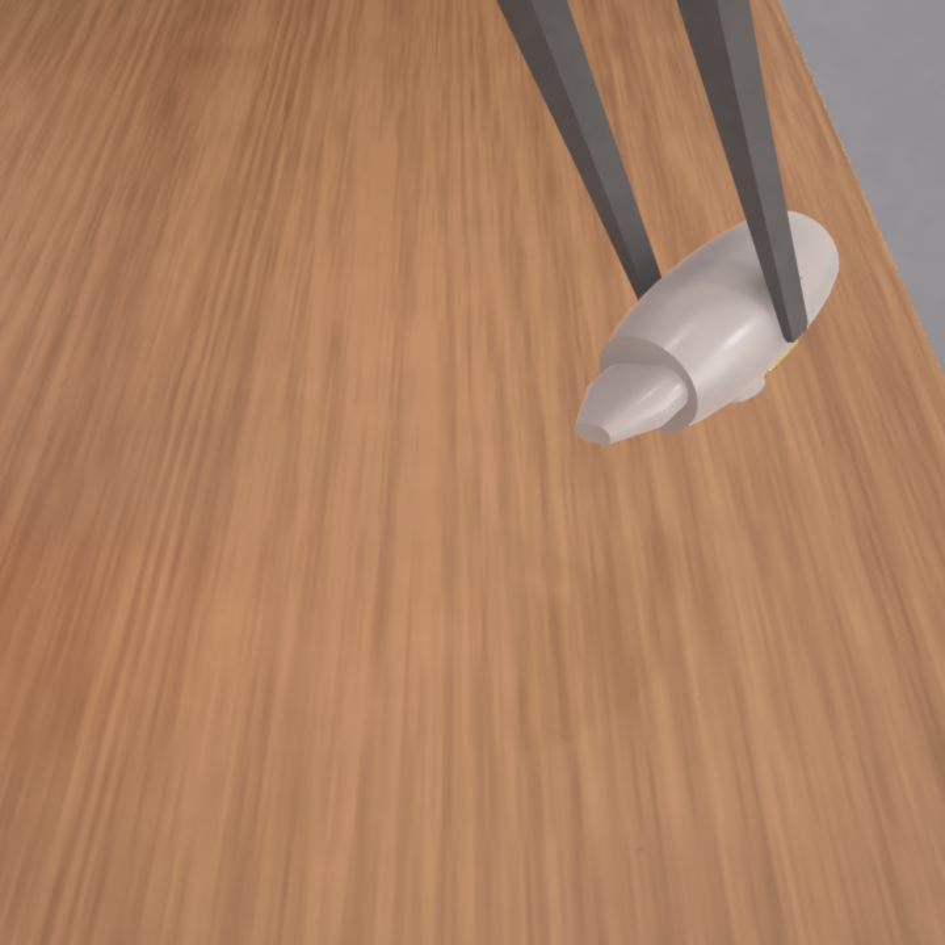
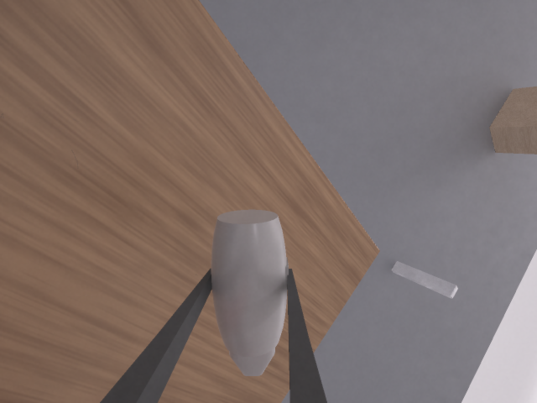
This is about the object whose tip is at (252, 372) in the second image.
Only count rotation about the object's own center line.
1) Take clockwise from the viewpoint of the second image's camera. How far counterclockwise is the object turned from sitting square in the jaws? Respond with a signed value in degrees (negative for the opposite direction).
3.0
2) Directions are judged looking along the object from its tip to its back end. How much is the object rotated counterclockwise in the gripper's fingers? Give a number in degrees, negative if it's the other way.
-3.0
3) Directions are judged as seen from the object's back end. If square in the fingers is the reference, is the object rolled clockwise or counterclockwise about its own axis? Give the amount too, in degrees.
3.0° counterclockwise
